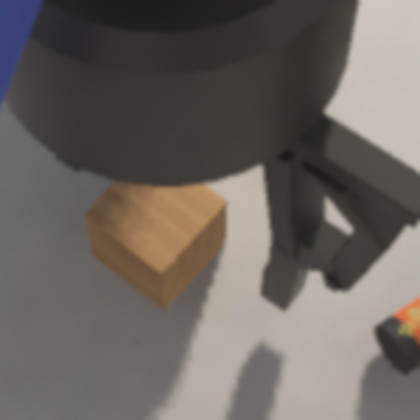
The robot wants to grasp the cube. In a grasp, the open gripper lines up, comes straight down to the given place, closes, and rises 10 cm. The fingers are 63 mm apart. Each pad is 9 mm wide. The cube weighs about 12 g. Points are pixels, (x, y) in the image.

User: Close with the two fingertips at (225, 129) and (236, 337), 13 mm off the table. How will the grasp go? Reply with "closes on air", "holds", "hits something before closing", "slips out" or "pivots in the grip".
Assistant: slips out
